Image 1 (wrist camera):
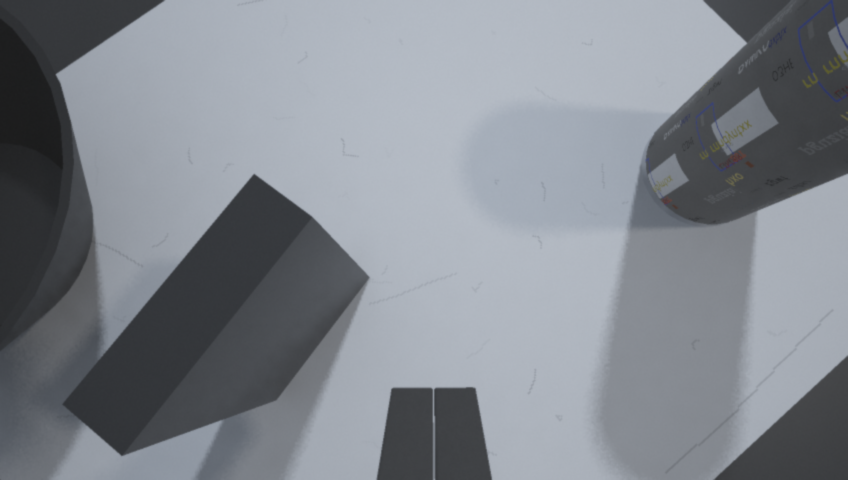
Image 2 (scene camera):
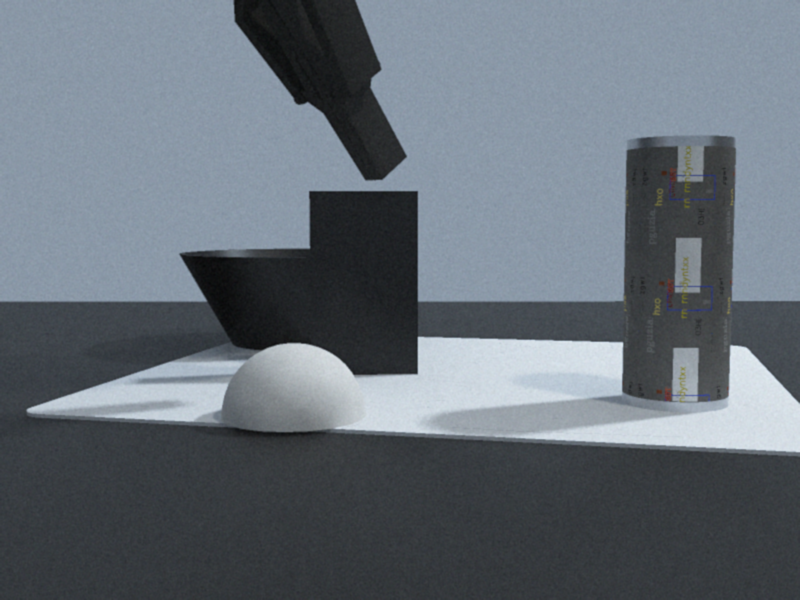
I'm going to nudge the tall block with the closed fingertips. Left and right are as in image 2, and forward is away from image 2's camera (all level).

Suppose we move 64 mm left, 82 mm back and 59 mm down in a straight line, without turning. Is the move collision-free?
Yes.
